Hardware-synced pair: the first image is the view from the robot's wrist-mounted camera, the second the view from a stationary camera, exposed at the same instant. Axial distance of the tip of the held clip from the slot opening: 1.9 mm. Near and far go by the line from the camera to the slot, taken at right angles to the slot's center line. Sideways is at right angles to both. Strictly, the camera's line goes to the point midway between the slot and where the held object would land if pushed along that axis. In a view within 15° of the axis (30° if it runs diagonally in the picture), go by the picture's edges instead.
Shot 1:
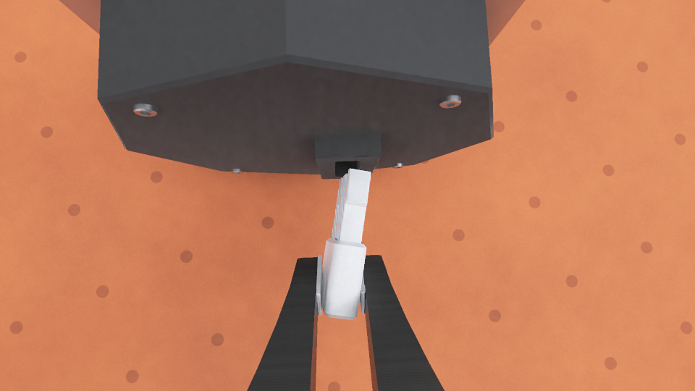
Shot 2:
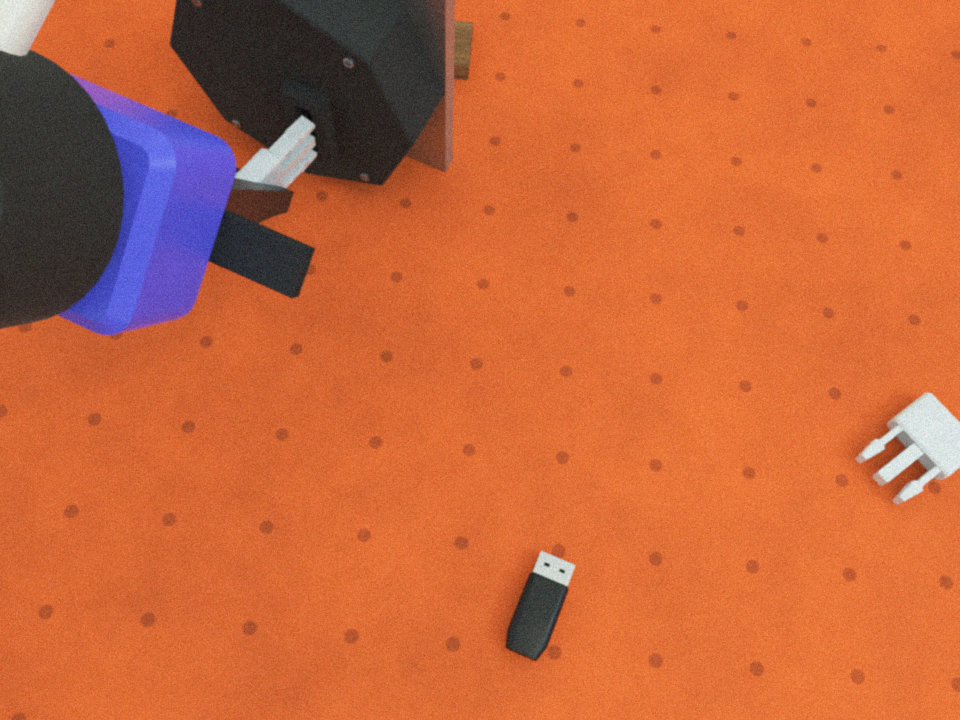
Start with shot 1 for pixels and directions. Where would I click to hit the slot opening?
(347, 169)
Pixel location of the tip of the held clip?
(354, 175)
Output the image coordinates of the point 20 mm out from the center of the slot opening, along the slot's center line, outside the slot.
(349, 231)
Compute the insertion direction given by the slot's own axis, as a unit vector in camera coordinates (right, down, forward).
[-0.04, -0.99, 0.11]
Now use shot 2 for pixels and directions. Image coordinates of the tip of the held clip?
(309, 136)
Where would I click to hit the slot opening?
(306, 129)
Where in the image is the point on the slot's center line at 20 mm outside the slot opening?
(281, 166)
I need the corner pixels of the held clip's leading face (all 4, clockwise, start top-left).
(301, 115), (314, 124), (317, 156), (304, 147)
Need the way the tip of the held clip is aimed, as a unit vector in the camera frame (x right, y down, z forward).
[0.58, -0.74, 0.34]
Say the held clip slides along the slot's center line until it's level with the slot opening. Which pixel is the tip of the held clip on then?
(311, 132)
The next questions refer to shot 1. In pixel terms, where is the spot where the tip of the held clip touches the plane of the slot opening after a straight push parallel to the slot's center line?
(354, 169)
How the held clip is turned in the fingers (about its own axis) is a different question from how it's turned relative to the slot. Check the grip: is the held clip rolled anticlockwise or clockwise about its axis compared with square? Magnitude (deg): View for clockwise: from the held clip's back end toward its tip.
Clockwise, 7°
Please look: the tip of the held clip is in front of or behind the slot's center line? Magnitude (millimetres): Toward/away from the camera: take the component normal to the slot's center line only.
Behind, 0.9 mm
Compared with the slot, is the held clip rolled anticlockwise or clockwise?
Clockwise
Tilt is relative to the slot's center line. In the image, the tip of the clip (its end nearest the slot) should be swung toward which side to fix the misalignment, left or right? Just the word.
left
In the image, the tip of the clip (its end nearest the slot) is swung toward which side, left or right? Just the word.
right
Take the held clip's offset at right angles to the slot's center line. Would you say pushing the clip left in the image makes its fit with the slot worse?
No
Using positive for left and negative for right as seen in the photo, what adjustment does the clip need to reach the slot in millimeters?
+2.3 mm
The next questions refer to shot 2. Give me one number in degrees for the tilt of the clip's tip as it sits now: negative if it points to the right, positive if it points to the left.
-9°
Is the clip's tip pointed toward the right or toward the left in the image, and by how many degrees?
Toward the right, 9°
